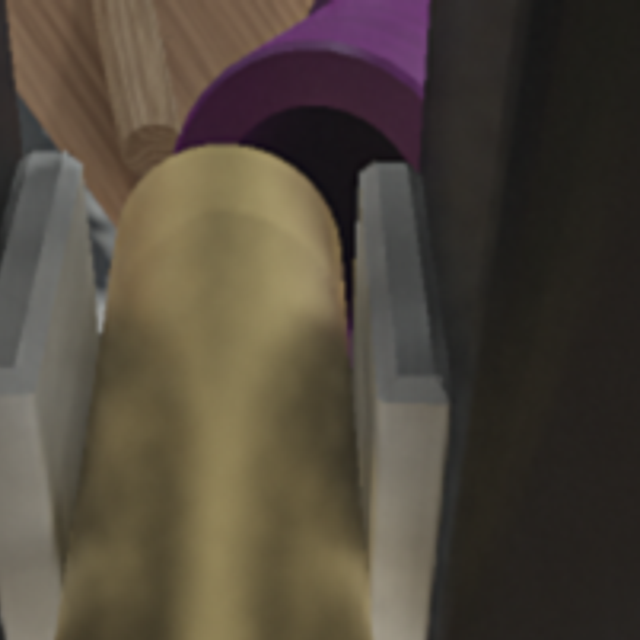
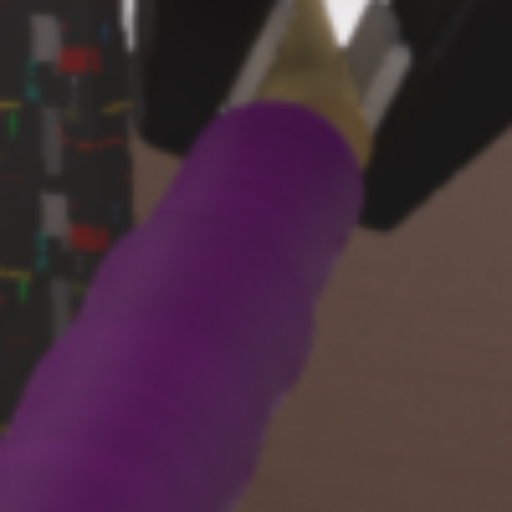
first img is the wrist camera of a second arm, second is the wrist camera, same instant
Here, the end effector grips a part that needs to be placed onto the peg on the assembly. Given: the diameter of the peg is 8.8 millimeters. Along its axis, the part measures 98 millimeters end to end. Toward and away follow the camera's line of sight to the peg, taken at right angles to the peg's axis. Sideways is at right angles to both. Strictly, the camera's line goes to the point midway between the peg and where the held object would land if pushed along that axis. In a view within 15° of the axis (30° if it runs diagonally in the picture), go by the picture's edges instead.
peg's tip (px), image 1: (228, 258)
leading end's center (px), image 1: (320, 223)
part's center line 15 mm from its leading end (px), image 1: (398, 140)
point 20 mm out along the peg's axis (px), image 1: (234, 64)
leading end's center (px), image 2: (273, 186)
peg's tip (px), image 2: (316, 148)
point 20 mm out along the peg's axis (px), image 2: (349, 258)
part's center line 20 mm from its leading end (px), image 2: (211, 301)
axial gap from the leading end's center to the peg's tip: 7 mm
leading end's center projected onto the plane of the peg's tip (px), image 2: (264, 151)
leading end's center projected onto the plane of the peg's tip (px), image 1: (325, 300)
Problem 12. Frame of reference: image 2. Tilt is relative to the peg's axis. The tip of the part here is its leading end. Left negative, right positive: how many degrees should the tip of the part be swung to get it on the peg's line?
-19°
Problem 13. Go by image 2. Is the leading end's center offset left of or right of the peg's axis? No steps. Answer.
left
